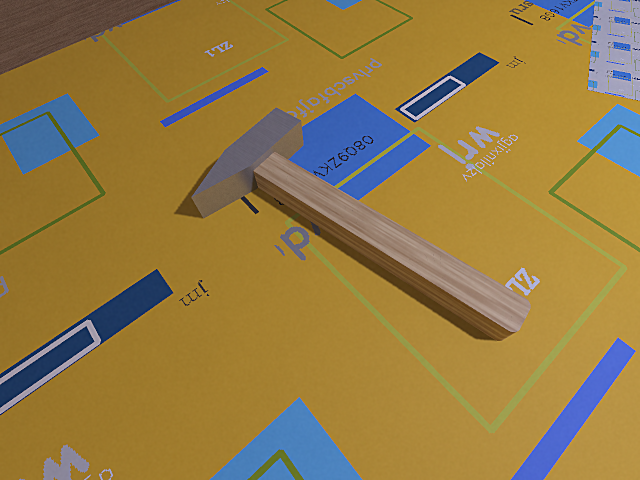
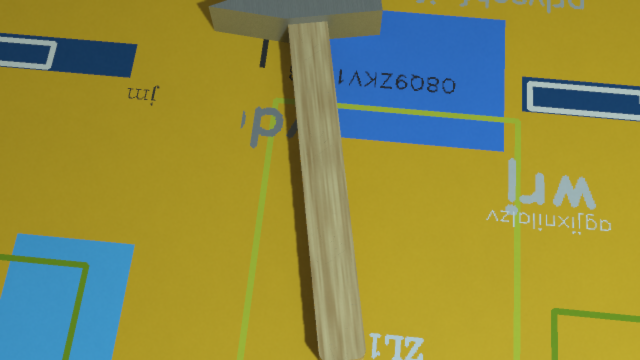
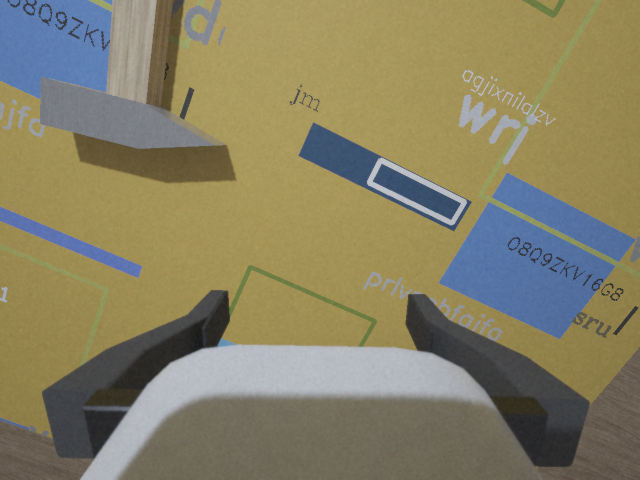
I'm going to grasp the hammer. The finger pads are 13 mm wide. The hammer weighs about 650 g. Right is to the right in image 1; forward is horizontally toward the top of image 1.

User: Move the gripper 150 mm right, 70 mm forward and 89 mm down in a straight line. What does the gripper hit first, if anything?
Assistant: Nothing
